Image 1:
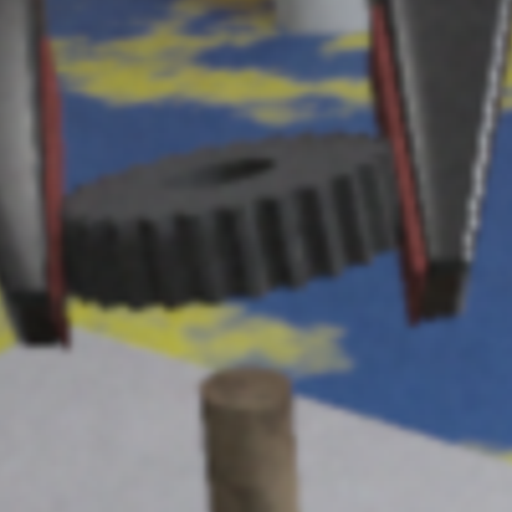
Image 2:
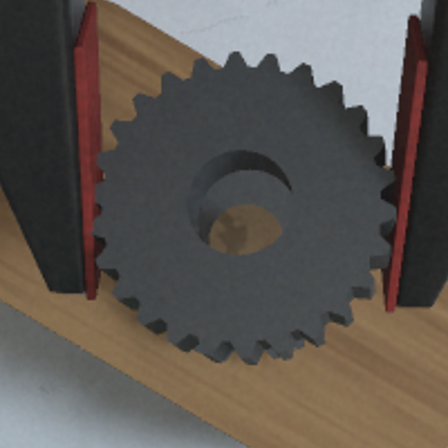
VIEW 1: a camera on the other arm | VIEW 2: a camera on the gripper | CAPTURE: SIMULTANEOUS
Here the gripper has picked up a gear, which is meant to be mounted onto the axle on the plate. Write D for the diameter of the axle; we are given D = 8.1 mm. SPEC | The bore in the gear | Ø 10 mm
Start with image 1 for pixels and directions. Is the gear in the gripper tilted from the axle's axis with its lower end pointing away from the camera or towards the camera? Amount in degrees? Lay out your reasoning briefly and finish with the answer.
If it were straight, the gear would be seen about 68° from end-on
It's seen about 76° from end-on
Its upper end leans 76 - 68 = 8° away from the camera, so its lower end points towards the camera
=> towards, 8°
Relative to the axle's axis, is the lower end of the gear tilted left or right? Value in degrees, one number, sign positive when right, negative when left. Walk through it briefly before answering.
Lower end at (235, 259)
10 mm back along its center line: (212, 146)
If it were straight, that would be at (227, 149)
The difference has a component of 14.4 px left
At about 11.92 px/mm, that's 14.4 / 11.92 = 1.2 mm
Its upper end leans asin(1.2 / 10) = 7° that way, so its lower end points right
=> 7
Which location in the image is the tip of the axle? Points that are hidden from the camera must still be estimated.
(245, 386)
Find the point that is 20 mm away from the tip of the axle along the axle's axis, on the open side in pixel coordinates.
(228, 169)
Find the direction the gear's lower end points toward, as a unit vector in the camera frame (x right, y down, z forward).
[0.22, 0.97, 0.14]
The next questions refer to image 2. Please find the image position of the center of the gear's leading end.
(248, 218)
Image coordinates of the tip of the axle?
(246, 241)
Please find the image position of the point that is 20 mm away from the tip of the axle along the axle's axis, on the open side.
(247, 233)
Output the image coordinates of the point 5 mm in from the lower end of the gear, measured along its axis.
(242, 208)
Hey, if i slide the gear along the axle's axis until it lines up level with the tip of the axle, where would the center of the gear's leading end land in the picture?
(247, 224)
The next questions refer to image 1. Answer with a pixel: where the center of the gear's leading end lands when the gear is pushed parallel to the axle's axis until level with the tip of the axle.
(244, 377)
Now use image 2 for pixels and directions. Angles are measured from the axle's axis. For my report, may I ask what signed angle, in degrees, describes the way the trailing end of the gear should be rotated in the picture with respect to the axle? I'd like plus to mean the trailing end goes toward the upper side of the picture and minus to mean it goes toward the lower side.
-9°
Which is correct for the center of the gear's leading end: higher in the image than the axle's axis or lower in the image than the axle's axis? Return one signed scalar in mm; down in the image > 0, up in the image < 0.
-1.8
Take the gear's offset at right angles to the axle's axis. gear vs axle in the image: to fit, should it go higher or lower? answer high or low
low
